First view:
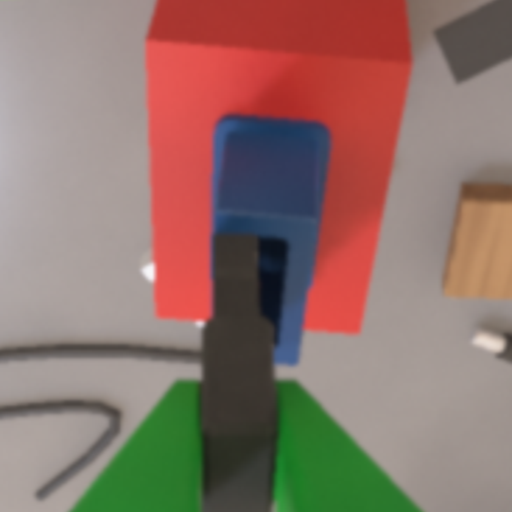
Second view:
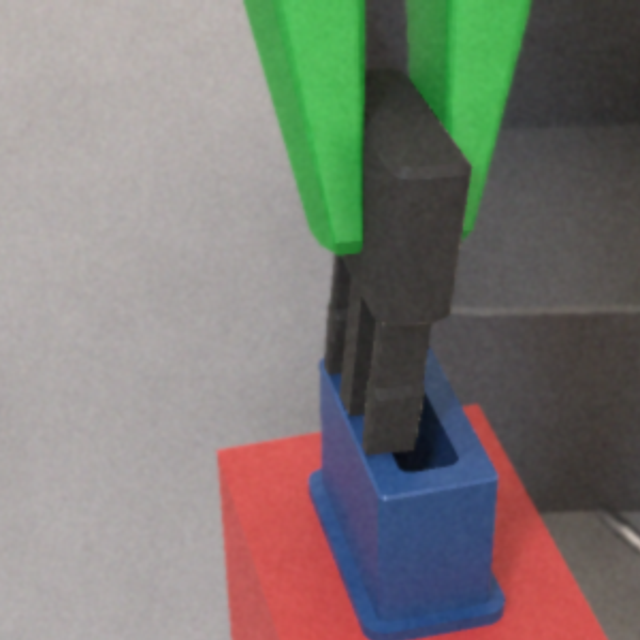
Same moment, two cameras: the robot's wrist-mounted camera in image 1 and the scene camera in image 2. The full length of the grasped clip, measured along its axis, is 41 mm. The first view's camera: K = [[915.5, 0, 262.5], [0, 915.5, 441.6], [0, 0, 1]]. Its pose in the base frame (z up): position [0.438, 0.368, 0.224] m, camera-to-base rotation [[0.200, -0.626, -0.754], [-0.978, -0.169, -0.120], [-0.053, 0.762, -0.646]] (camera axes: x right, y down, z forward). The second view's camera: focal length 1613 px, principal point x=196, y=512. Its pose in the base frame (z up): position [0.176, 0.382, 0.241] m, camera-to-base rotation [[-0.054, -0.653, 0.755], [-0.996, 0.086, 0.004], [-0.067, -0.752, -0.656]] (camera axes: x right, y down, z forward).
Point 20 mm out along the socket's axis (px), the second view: x=407, y=284
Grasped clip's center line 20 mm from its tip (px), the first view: x=235, y=376
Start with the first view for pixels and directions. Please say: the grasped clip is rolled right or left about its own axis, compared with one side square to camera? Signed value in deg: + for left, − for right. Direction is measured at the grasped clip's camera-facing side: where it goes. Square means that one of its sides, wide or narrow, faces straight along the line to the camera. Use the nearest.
-2
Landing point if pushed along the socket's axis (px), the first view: x=233, y=282
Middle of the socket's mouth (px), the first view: x=259, y=295
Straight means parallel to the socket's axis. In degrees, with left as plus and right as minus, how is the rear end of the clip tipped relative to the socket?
-5°
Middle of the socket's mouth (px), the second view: x=404, y=413
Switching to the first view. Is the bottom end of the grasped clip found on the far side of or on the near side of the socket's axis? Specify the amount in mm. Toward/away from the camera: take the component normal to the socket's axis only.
2 mm to the near side
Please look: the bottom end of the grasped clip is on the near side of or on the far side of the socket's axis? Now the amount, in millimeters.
2 mm to the near side
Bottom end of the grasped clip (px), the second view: x=367, y=406
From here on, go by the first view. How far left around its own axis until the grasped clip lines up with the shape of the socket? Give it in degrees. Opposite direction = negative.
-1
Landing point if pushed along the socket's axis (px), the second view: x=367, y=409
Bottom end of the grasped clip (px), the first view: x=233, y=284
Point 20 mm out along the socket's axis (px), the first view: x=252, y=386
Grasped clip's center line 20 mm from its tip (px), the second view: x=382, y=275
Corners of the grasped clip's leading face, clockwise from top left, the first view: x=212, y=233, x=255, y=233, x=251, y=331, x=212, y=331
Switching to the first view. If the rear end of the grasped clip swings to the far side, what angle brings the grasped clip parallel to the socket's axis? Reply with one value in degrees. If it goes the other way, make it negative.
0
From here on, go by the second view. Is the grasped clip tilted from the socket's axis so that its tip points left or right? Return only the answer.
Left
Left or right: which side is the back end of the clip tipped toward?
Right
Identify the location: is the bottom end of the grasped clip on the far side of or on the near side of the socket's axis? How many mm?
1 mm to the far side
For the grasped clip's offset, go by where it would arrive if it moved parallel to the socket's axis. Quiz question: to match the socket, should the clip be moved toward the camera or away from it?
Toward it
